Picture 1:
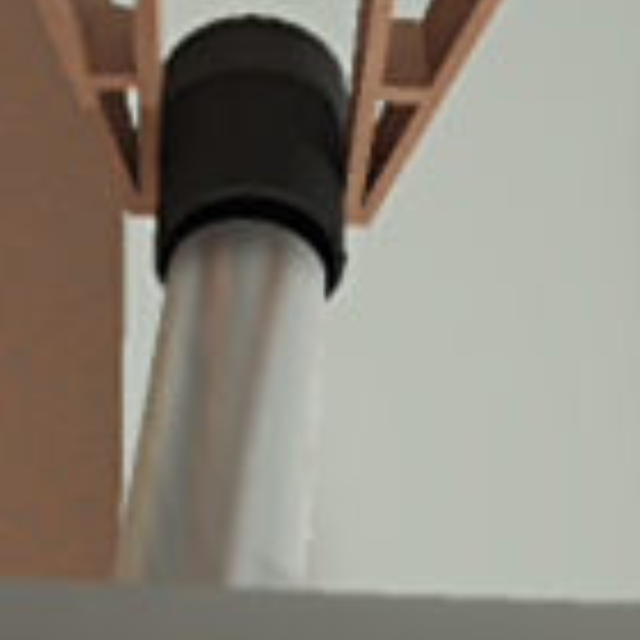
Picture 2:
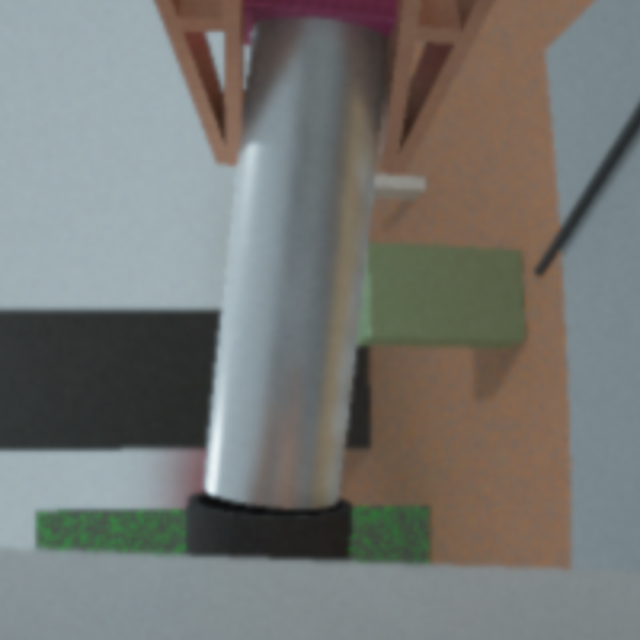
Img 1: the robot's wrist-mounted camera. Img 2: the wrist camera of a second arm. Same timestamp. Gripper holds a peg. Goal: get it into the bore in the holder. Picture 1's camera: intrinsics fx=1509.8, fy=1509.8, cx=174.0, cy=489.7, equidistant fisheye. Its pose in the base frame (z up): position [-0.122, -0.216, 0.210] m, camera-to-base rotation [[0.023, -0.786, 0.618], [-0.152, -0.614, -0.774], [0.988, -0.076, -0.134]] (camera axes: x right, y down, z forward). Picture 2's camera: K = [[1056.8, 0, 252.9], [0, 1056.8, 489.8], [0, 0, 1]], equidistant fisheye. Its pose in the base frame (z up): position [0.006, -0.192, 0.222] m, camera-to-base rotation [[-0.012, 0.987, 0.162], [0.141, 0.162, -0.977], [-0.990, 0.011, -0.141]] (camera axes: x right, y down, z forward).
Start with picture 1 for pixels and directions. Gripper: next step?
Tilt the peg's rear end 4° right, pivoting on its leading end. Shift the peg 3 mm closer to the camera. Then guide it straight in.
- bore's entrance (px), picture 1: (249, 260)
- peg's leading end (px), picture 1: (246, 281)
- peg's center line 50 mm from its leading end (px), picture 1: (212, 554)
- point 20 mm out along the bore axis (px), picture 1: (247, 361)
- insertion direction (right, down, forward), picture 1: [0.05, -0.78, 0.62]
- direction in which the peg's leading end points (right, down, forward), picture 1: [0.12, -0.76, 0.64]
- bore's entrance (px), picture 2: (269, 501)
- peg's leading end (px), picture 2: (271, 492)
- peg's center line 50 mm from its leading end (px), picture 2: (303, 195)
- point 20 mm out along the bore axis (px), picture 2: (274, 381)
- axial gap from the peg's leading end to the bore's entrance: 1 mm
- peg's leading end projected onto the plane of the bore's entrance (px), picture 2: (271, 498)
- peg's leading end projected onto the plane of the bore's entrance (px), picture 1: (246, 276)
